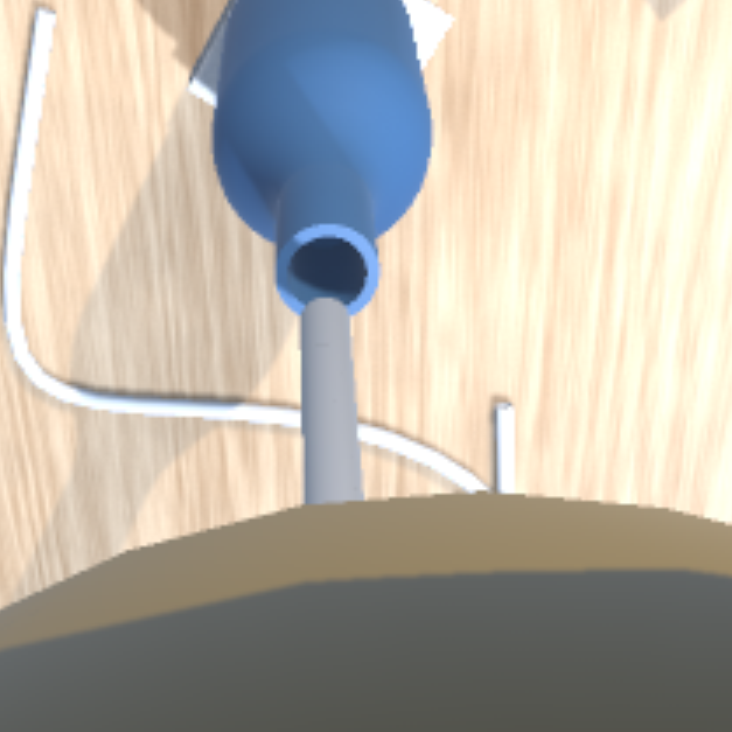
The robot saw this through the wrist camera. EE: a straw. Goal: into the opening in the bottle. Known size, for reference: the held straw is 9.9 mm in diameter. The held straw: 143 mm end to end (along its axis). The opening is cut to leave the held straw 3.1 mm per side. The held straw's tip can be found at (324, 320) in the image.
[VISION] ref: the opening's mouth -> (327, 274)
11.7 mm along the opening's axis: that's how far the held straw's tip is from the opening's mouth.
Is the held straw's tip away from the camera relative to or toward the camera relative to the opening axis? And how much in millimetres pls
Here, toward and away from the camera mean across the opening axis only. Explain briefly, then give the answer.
Tip at (324, 320), opening at (327, 274)
Gap along the axis ≈ 11.7 mm
Pushed straight in, it lands at (323, 292)
Its miss has a component of 17.6 px away from the camera
Scale that way ≈ 4.58 px/mm
Offset = 17.6 / 4.58 = 3.8 mm
Answer: Away, 3.8 mm
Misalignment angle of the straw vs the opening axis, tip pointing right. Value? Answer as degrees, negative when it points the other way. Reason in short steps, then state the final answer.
Tip at (324, 320)
50 mm back along its center line: (331, 465)
If it were straight, that would be at (329, 463)
The difference has a component of 2.1 px right
At about 5.93 px/mm, that's 2.1 / 5.93 = 0.4 mm
Its back end leans asin(0.4 / 50) = 0° that way
Answer: 0
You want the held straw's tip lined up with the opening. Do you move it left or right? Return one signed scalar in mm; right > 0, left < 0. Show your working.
Tip at (324, 320), opening at (327, 274)
Gap along the axis ≈ 11.7 mm
Pushed straight in, it lands at (323, 292)
Its miss has a component of 4.1 px left
Scale that way ≈ 4.93 px/mm
Offset = 4.1 / 4.93 = 0.8 mm
Answer: +0.8
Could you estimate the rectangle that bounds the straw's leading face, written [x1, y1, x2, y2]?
[299, 297, 349, 342]
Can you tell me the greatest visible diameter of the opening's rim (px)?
80 px
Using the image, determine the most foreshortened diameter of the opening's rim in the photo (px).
74 px
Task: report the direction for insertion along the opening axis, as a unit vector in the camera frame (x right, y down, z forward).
[0.02, -0.68, 0.74]
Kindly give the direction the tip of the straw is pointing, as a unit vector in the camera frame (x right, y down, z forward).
[0.01, -0.68, 0.73]
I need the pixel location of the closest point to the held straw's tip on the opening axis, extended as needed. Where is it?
(328, 302)
